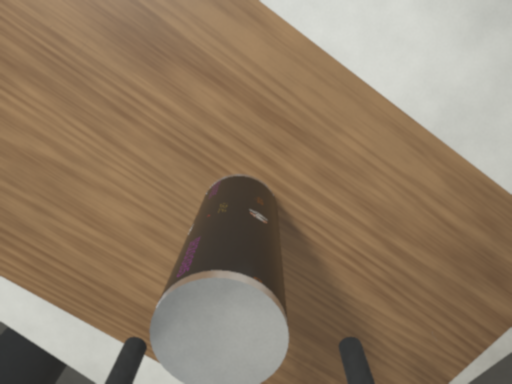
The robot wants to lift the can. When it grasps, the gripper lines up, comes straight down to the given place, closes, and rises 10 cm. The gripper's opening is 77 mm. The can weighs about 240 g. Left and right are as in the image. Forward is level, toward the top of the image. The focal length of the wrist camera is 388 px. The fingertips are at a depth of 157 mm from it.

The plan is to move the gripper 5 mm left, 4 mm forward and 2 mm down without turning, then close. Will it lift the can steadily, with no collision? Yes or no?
Yes

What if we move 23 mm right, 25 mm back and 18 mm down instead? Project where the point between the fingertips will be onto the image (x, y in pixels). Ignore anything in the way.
(295, 361)

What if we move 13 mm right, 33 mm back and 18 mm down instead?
(272, 375)

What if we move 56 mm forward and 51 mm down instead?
(246, 174)

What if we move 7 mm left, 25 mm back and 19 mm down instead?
(230, 360)

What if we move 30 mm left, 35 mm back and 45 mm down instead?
(193, 338)

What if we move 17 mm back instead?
(242, 378)

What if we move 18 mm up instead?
(239, 378)
